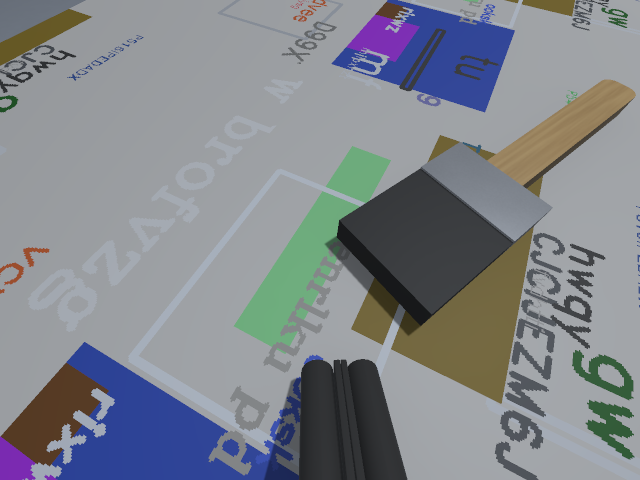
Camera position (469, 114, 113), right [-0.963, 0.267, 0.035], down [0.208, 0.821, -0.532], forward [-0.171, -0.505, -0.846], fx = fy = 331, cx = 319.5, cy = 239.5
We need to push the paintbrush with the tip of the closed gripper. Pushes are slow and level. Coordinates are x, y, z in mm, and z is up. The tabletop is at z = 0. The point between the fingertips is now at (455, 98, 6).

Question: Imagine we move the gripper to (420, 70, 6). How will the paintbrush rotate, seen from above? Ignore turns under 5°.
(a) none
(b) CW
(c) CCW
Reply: a

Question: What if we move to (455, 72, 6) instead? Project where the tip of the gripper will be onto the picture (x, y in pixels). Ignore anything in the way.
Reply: (316, 298)

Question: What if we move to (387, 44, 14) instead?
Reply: (464, 186)
